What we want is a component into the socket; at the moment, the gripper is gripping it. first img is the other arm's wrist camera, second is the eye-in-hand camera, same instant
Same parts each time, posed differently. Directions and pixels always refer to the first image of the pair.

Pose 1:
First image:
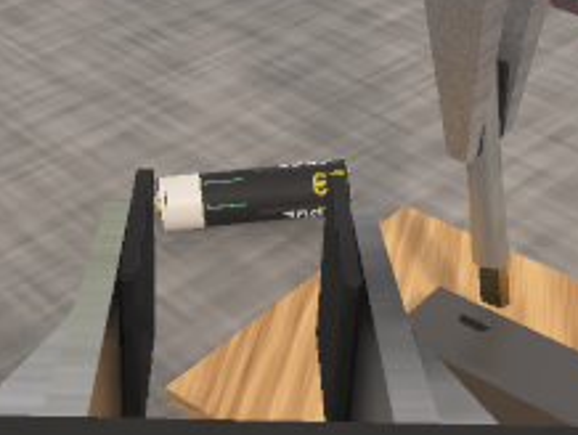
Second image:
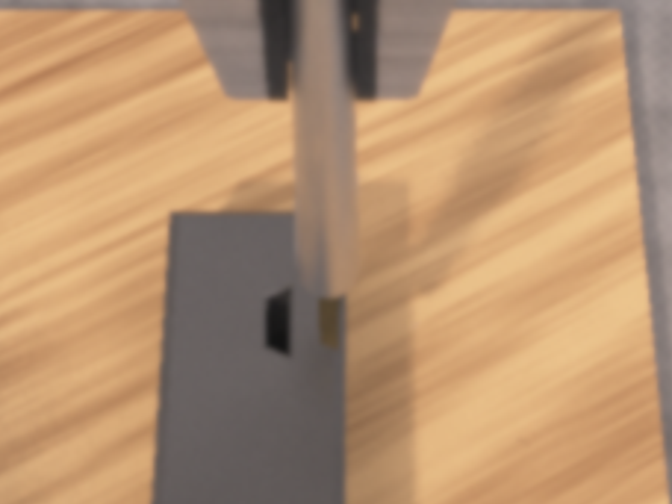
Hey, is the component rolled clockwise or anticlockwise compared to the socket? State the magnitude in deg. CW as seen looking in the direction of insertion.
0°
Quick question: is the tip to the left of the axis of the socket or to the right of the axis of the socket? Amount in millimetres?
right, 4 mm
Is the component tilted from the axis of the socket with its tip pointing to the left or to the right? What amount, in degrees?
right, 8°
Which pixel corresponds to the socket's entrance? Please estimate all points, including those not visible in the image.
(472, 322)
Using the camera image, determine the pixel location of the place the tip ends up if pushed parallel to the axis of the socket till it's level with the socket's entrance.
(492, 312)
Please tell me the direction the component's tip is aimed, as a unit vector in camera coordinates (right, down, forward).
[0.16, 0.83, 0.54]
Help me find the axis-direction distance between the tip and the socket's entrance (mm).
3 mm

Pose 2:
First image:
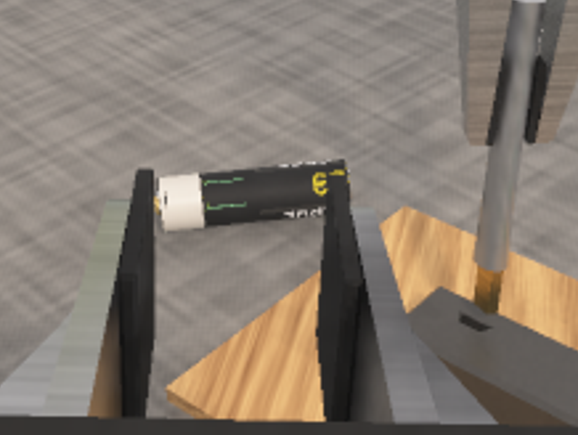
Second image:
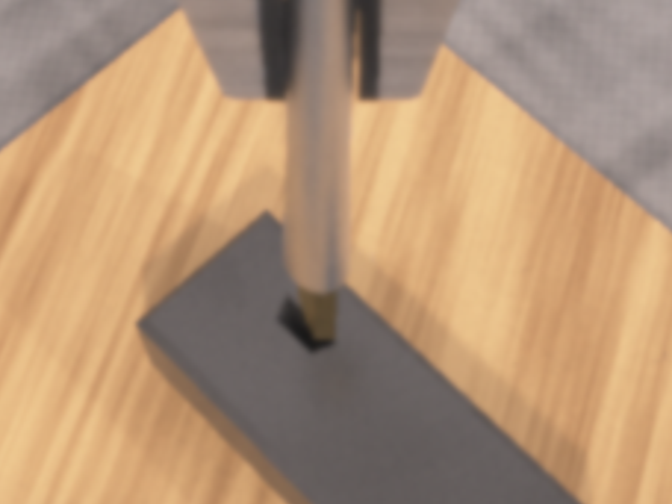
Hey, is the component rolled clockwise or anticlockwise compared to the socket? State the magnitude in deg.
clockwise, 24°
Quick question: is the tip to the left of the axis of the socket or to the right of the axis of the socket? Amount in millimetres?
right, 2 mm
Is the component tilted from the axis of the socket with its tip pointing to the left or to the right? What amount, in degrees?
left, 2°
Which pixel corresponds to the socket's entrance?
(472, 322)
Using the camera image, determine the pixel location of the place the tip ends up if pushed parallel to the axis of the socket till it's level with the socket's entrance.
(482, 324)
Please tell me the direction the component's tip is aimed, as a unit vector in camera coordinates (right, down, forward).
[-0.02, 0.86, 0.51]
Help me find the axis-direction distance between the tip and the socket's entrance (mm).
5 mm

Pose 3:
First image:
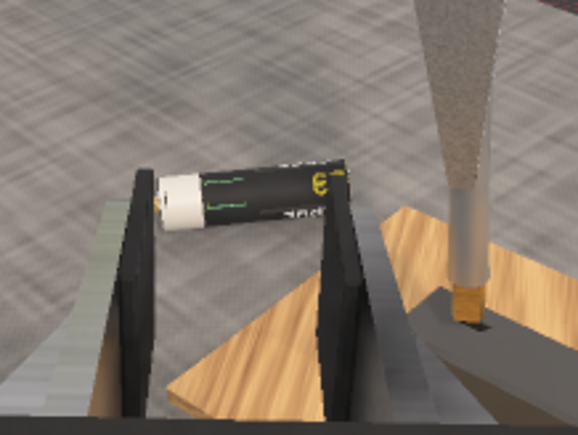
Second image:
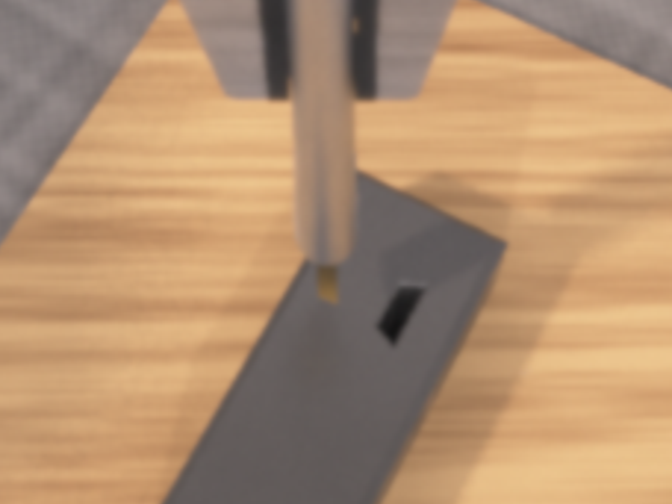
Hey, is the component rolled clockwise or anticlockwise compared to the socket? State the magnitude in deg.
anticlockwise, 27°
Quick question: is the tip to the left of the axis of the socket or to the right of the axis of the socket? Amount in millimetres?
left, 1 mm
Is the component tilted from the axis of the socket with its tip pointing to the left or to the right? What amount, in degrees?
right, 3°
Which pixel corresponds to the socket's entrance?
(472, 322)
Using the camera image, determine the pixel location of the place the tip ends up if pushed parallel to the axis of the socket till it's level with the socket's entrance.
(465, 347)
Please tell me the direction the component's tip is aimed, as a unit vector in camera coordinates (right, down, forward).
[0.11, 0.76, 0.64]
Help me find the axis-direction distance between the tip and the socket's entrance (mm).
8 mm

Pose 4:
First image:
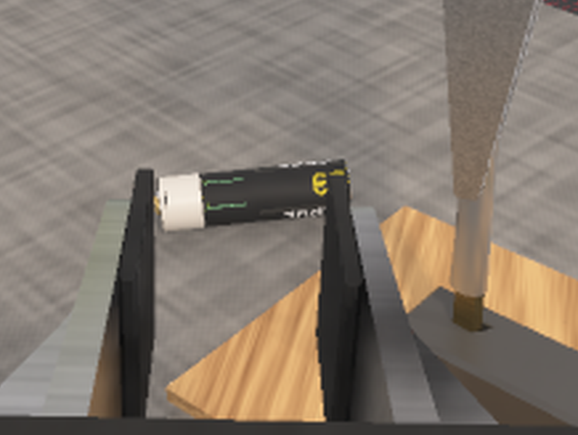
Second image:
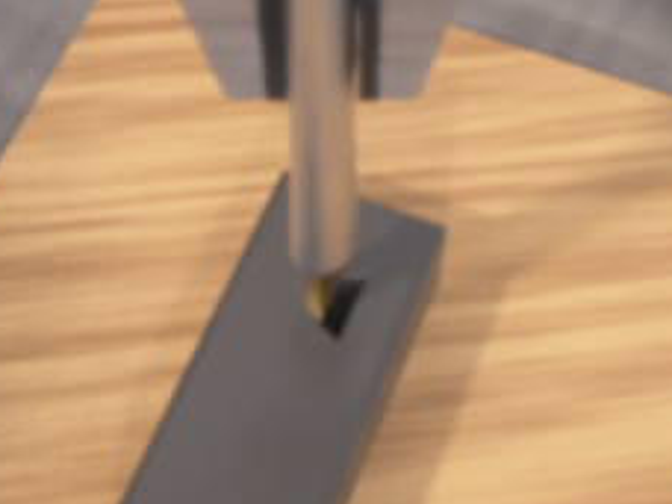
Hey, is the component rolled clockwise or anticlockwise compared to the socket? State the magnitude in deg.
clockwise, 2°
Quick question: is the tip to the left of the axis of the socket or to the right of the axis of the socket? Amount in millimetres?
left, 2 mm
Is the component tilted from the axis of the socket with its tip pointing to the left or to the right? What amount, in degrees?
0°
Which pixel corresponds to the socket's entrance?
(472, 322)
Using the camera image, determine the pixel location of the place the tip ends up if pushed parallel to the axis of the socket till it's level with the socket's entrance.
(465, 326)
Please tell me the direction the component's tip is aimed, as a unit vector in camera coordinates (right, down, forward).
[0.05, 0.77, 0.64]
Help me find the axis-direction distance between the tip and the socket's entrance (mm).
0 mm

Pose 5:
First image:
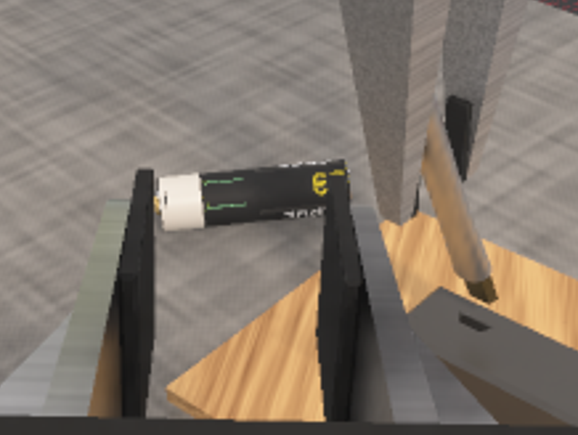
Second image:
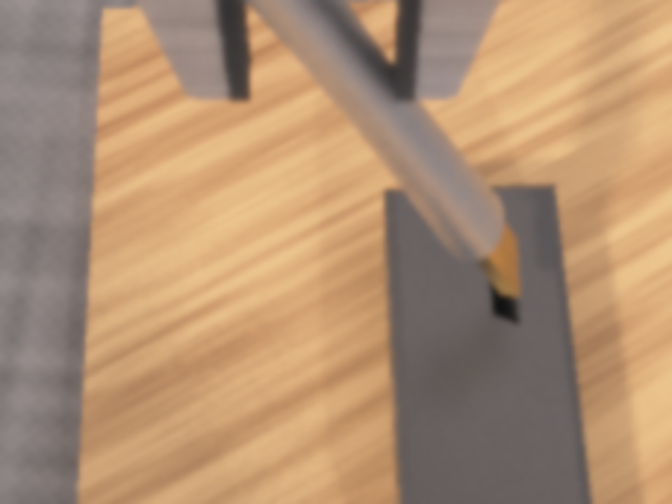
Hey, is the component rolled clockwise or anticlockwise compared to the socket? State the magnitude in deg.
clockwise, 2°
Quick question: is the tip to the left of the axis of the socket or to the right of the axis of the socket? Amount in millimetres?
right, 1 mm
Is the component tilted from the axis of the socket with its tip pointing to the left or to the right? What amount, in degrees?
right, 13°
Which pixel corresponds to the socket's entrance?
(472, 322)
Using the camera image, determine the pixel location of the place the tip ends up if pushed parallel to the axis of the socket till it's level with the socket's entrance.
(479, 326)
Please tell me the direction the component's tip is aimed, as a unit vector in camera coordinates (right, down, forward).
[0.33, 0.53, 0.78]
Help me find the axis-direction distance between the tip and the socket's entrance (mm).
8 mm

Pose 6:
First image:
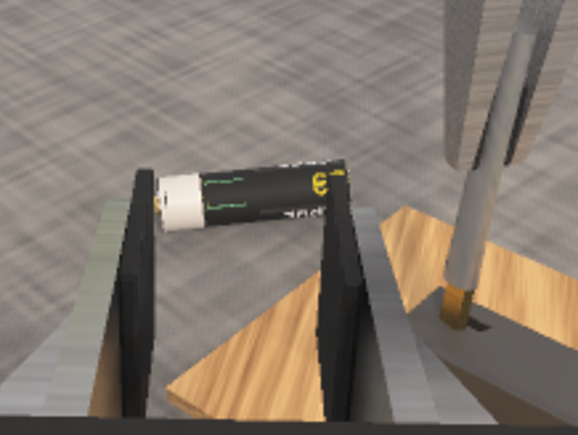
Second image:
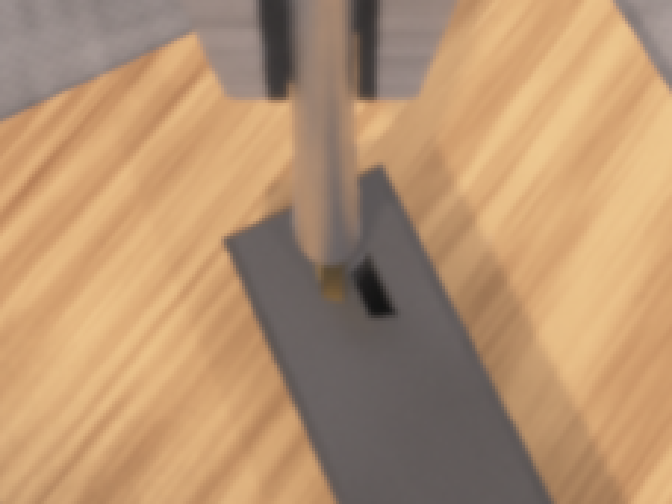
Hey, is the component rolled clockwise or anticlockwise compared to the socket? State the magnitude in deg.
clockwise, 12°
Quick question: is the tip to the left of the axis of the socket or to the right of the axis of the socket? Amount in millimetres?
left, 5 mm
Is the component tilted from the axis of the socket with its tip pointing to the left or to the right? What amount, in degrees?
left, 7°
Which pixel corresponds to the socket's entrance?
(472, 322)
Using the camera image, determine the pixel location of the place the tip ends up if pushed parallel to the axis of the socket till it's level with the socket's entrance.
(450, 324)
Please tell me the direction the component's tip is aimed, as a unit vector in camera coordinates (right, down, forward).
[-0.09, 0.84, 0.54]
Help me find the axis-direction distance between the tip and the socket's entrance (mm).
0 mm
